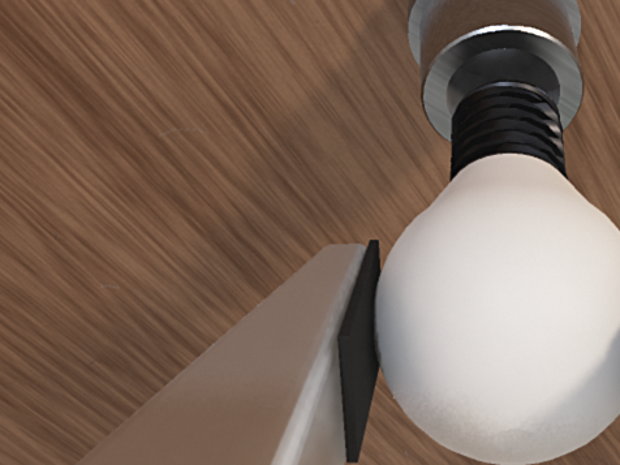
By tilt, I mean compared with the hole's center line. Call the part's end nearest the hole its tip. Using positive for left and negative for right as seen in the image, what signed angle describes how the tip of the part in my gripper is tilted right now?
-4°
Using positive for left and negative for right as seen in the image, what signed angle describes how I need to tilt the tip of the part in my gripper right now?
4°
